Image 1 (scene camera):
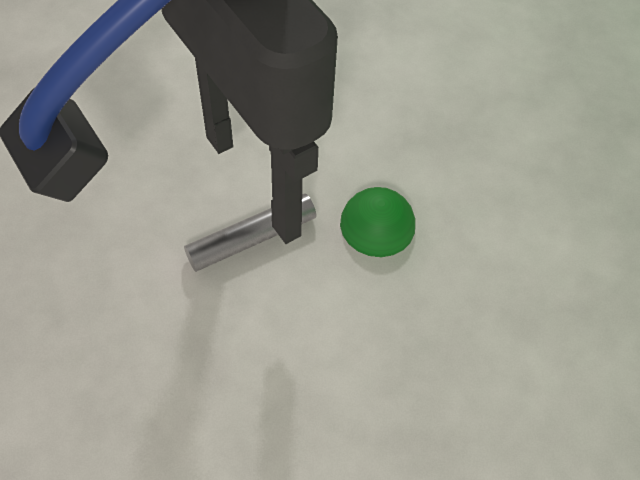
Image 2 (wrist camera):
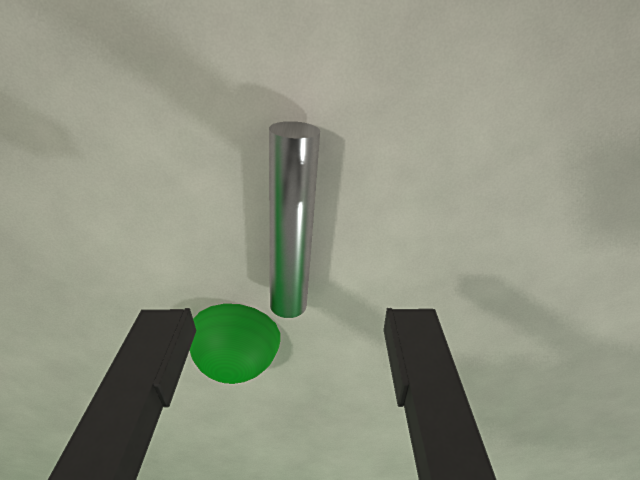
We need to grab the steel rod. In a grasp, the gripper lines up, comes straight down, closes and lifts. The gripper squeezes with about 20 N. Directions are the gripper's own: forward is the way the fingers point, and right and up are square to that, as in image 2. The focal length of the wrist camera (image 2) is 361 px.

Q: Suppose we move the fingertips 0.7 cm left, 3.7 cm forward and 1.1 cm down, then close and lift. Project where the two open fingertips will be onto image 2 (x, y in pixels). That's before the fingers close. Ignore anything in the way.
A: (208, 271) and (354, 271)

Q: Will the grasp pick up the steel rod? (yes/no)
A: no
